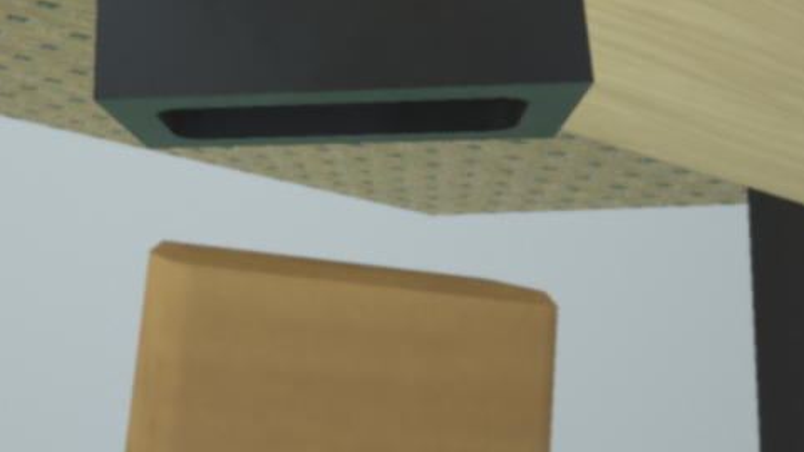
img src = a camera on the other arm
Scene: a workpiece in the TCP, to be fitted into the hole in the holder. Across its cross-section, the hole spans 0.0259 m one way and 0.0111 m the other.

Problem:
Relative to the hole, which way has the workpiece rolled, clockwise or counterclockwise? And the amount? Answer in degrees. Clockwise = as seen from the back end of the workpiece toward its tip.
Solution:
23 deg clockwise

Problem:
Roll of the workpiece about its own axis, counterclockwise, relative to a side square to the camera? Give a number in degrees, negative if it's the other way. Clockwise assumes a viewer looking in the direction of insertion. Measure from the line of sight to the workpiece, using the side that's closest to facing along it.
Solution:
-21

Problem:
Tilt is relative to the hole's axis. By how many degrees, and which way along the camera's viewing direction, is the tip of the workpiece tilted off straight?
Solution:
8° toward the camera

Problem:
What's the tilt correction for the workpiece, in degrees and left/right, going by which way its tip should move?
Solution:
8° left

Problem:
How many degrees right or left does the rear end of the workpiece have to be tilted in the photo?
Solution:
8° right.

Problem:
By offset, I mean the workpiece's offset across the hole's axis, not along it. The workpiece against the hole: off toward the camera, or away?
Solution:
toward the camera

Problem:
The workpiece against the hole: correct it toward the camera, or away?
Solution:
away

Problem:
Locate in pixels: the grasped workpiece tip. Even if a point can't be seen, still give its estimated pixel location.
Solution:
[349, 265]

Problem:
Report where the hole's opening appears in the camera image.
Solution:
[338, 120]

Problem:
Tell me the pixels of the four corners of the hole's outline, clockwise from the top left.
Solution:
[149, 109], [533, 96], [514, 131], [179, 140]

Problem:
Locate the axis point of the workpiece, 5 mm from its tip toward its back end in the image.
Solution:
[341, 347]

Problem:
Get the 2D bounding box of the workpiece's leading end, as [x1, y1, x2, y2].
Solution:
[160, 239, 551, 292]

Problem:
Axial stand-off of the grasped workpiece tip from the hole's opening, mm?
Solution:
11 mm

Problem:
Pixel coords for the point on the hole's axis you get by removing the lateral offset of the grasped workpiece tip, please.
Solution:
[344, 274]

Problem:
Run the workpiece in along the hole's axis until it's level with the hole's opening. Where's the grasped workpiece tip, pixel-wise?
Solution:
[341, 96]

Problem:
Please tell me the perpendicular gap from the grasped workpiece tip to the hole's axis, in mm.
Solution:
7
